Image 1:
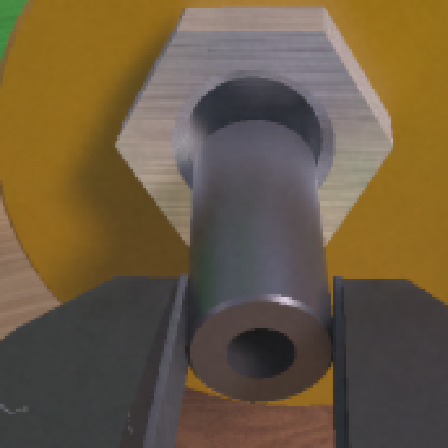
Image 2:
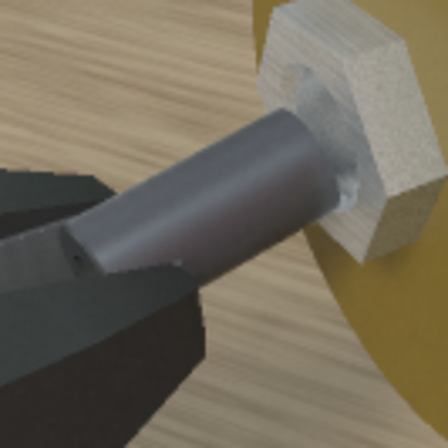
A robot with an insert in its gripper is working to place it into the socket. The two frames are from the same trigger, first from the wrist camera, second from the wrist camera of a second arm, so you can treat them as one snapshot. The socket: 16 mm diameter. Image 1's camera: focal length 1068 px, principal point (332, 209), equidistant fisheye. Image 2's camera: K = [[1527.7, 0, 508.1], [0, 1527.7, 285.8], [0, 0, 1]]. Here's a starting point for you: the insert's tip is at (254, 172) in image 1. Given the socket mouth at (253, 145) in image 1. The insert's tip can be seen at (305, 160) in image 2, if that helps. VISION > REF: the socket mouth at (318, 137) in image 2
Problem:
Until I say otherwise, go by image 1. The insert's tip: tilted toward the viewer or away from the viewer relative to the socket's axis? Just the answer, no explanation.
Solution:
Toward

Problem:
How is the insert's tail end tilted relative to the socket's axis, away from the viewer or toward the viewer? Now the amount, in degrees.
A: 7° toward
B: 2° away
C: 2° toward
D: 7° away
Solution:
D

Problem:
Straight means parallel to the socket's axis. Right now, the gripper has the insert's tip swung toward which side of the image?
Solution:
Left

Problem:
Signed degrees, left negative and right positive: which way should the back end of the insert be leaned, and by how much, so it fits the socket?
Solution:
-5°

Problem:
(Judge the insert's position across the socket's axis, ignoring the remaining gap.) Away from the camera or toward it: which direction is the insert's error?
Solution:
Away from the camera.

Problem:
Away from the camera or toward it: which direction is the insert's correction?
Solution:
Toward the camera.

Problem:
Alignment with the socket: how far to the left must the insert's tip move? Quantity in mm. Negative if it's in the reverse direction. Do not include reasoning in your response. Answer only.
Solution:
0.6
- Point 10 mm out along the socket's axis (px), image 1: (247, 187)
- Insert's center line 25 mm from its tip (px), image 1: (259, 321)
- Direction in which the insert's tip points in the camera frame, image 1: [-0.08, -0.60, 0.80]
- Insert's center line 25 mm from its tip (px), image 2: (125, 261)
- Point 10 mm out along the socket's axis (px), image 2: (243, 164)
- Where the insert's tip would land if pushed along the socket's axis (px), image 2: (320, 154)
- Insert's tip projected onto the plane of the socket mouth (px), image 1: (255, 163)

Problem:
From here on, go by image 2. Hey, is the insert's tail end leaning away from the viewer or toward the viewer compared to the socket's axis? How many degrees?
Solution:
Away, 1°
